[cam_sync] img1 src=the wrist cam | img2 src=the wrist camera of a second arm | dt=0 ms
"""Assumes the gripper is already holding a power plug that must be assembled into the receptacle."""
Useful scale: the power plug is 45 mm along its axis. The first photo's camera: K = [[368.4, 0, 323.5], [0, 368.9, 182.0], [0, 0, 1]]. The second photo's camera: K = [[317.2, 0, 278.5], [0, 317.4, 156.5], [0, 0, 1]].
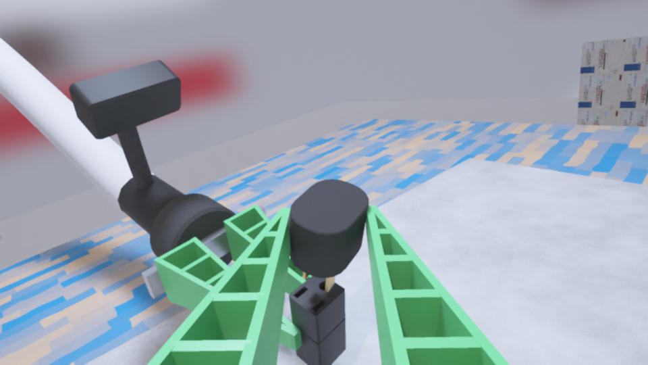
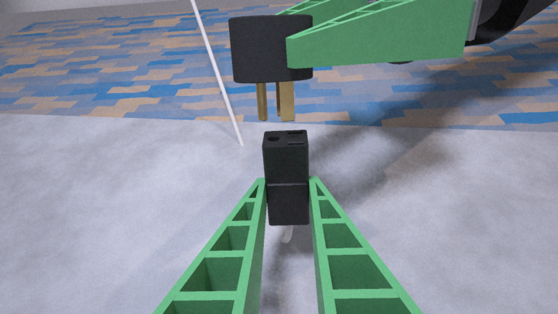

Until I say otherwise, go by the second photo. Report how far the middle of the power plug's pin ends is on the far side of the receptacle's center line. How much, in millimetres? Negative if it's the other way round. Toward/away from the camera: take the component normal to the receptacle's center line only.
1.4

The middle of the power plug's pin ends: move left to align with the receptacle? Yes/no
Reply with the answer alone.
No

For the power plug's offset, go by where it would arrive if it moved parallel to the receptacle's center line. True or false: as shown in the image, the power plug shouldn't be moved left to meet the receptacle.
True

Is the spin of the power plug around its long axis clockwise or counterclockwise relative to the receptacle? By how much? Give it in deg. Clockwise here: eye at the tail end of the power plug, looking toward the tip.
Counterclockwise, 11°

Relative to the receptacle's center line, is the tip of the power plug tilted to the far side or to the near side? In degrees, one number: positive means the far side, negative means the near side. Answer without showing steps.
-8
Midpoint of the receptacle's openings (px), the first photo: (317, 292)
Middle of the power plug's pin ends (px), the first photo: (324, 274)
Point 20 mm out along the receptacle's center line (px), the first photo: (314, 262)
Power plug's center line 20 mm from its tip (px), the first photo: (326, 245)
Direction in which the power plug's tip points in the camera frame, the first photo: [-0.06, 0.80, 0.59]
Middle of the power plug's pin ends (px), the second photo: (275, 119)
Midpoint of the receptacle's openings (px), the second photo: (285, 138)
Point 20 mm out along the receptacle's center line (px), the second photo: (283, 99)
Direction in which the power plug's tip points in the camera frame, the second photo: [0.04, 0.94, 0.33]
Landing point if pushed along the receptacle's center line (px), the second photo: (276, 137)
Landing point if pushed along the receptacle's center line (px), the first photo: (324, 288)

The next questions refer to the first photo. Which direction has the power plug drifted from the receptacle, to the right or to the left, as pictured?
It has drifted to the right.

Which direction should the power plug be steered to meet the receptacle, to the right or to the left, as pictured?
It should be steered to the left.
